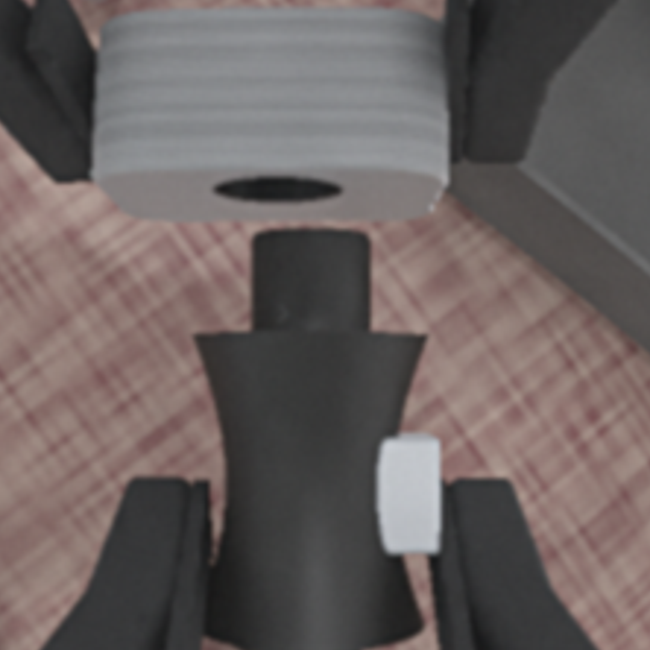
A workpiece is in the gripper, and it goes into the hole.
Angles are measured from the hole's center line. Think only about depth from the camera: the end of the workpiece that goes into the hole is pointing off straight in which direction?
Toward the camera
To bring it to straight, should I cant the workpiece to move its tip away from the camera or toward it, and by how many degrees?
Tip away from the camera, 3°
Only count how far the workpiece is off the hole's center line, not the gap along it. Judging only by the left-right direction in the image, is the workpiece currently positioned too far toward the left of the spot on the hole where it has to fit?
No
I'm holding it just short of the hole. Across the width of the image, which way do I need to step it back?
To the left.
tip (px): (310, 234)
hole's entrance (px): (278, 190)
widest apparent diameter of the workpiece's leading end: 115 px
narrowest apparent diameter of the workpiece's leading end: 15 px
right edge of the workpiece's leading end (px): (368, 235)
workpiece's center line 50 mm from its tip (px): (309, 614)
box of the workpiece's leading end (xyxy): [253, 226, 368, 241]
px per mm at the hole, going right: 7.6
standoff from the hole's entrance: 5.9 mm
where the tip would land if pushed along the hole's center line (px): (311, 190)
